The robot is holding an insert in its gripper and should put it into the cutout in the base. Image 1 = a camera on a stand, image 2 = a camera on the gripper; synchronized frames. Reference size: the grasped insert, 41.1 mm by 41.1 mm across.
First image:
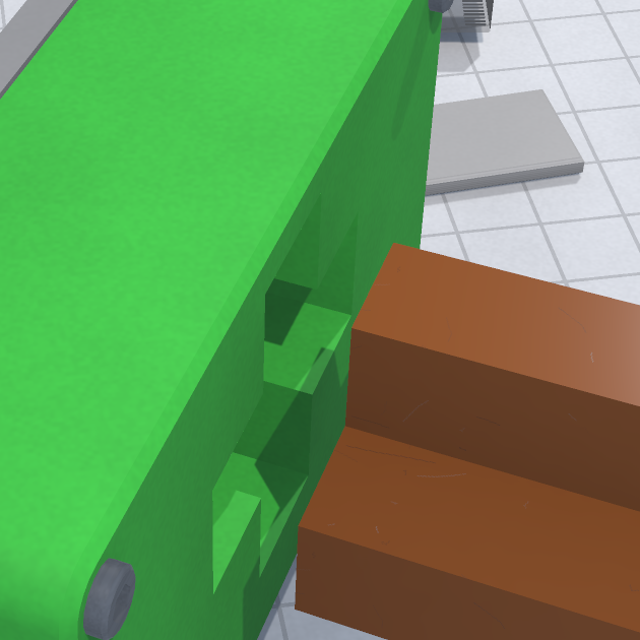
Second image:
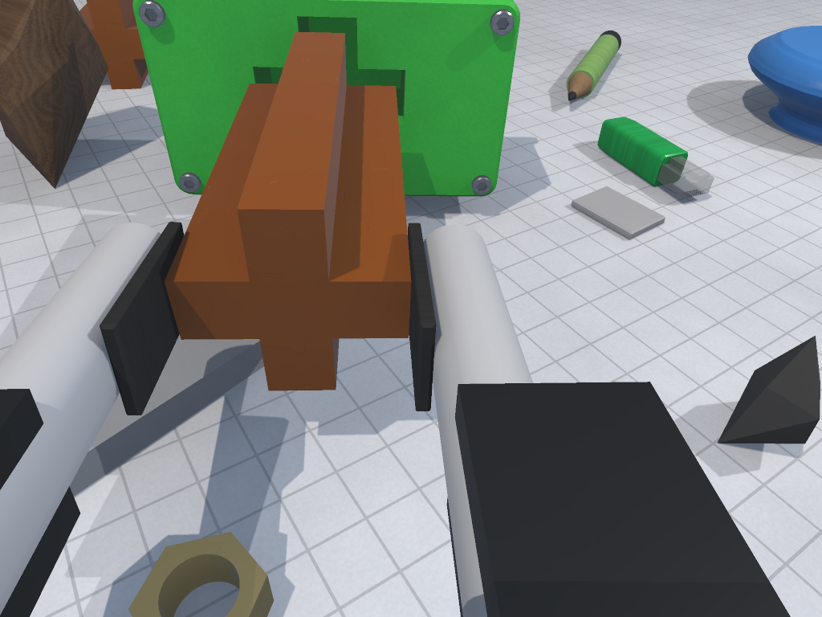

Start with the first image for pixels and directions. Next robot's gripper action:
It's lined up and straight, so guide it straight in.
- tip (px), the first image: [362, 425]
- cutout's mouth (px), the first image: [289, 393]
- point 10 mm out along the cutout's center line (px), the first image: [377, 419]
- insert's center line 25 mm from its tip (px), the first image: [597, 493]
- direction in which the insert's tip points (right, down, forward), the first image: [-0.91, -0.25, 0.32]
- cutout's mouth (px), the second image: [331, 96]
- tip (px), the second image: [324, 107]
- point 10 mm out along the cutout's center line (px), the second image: [329, 109]
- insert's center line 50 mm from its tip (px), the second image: [311, 194]
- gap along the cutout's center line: 8.8 mm
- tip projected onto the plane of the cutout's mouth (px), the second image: [326, 96]
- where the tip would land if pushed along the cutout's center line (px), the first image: [284, 402]
